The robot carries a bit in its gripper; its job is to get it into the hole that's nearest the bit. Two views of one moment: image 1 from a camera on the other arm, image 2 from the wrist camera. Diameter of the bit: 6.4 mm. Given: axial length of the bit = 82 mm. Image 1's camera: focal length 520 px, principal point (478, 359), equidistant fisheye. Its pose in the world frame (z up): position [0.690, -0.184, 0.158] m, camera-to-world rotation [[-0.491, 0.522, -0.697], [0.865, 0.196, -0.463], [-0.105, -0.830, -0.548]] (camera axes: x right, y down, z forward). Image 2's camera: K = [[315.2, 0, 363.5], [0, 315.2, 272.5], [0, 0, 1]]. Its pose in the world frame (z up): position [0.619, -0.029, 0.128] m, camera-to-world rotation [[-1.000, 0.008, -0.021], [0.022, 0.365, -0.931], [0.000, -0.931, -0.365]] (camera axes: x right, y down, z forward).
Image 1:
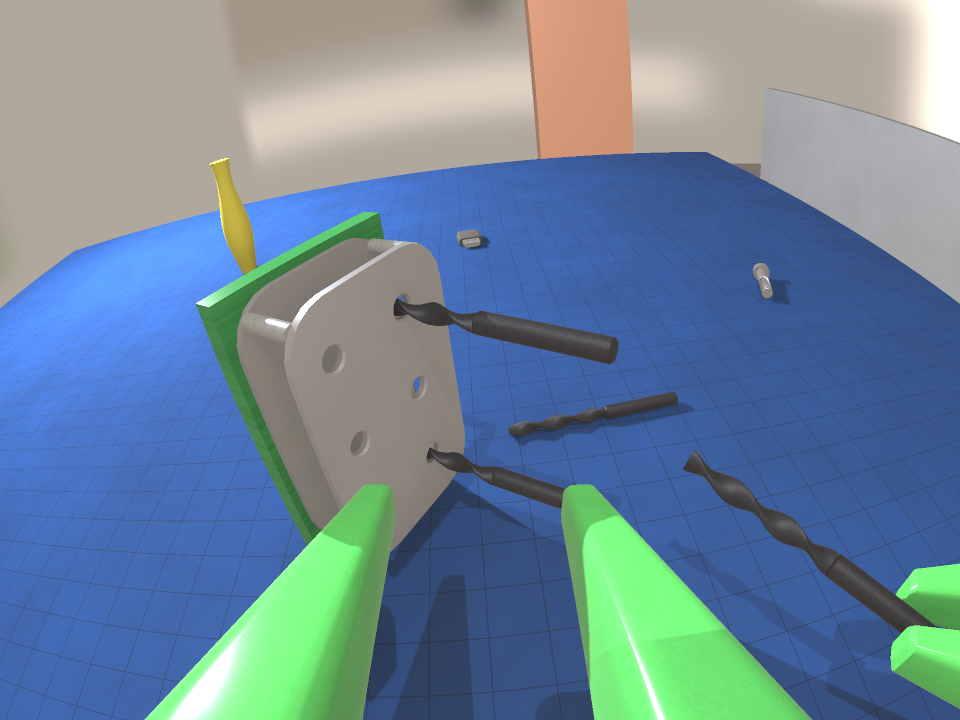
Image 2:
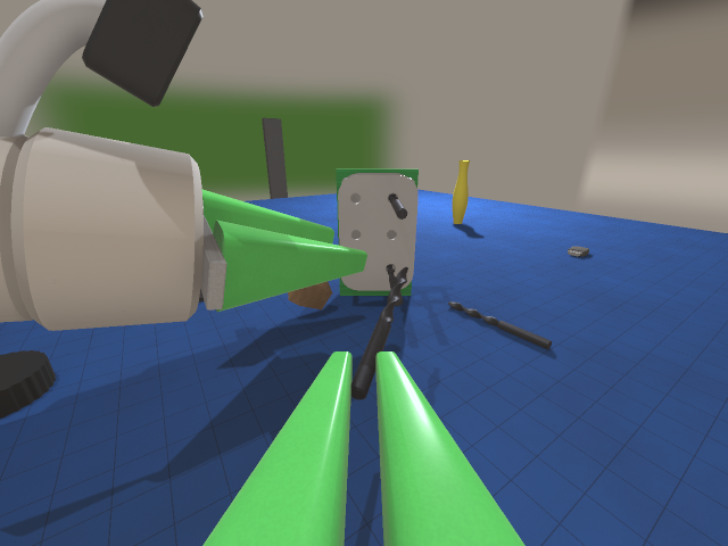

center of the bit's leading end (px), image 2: (404, 271)
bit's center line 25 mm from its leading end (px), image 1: (768, 516)
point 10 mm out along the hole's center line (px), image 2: (392, 238)
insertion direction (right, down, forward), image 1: [-0.85, -0.21, 0.48]
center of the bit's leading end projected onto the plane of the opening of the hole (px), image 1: (419, 384)
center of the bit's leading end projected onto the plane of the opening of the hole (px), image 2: (392, 233)
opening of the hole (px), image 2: (391, 234)
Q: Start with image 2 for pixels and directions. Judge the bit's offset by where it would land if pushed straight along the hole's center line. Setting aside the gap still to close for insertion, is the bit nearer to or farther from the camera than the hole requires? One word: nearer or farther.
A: nearer
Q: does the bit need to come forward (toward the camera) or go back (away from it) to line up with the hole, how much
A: back, 1.1 mm
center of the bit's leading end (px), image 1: (689, 459)
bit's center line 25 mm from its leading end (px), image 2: (394, 297)
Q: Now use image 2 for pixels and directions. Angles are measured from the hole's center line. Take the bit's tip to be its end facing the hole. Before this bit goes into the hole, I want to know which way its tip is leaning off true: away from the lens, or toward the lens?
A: Toward the lens
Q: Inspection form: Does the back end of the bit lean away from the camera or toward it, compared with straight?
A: The back end leans 4° away from the camera.
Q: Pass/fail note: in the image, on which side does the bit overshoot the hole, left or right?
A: Right
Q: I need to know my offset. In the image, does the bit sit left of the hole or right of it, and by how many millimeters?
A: Right of it, 0.6 mm
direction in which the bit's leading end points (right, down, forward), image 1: [-0.66, -0.50, 0.55]
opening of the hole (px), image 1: (419, 388)
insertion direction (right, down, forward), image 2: [0.00, -0.37, 0.93]
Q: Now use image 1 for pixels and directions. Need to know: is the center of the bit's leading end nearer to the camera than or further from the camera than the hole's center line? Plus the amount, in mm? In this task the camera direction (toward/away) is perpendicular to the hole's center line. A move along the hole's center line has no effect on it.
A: 0.7 mm nearer
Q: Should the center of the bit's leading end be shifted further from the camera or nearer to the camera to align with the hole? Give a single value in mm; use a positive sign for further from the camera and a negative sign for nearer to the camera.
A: +0.7
